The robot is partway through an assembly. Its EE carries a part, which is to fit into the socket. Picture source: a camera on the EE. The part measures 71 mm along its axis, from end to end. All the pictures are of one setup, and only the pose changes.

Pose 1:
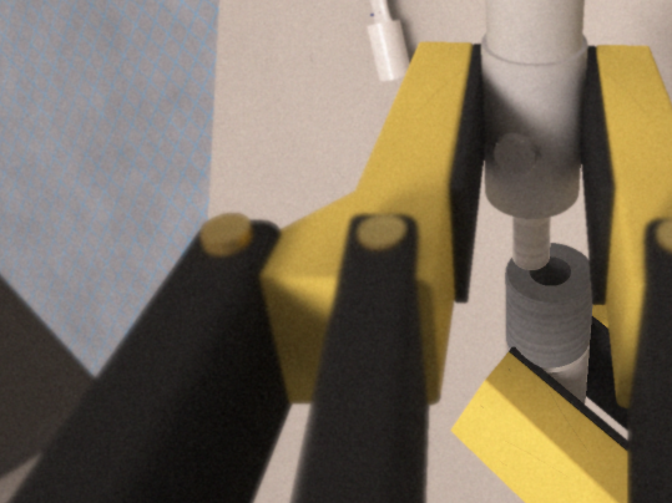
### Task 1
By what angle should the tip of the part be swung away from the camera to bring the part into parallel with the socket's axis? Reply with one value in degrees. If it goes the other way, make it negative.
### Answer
0
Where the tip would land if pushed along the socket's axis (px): (530, 273)

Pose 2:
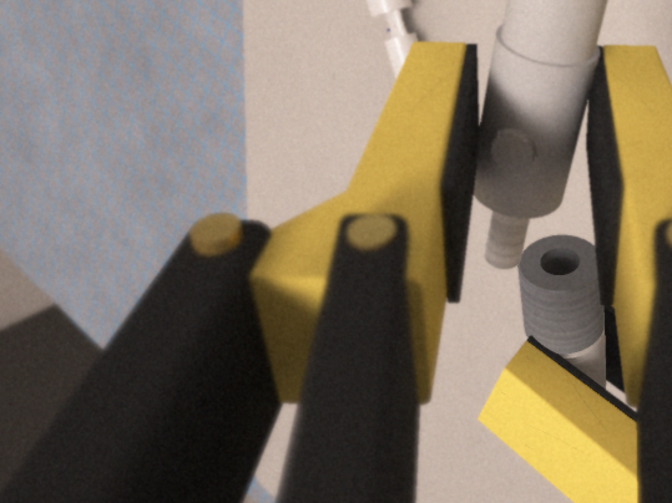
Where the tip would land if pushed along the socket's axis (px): (506, 291)

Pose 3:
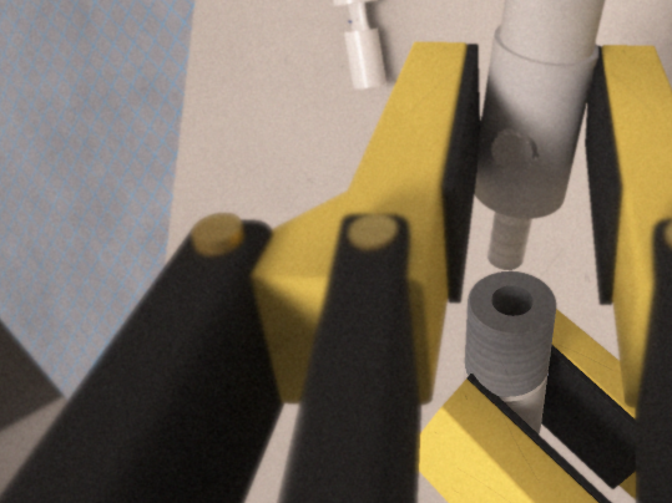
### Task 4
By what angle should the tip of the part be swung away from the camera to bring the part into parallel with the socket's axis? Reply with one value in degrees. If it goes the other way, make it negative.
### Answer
1
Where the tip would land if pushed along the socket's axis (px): (502, 296)
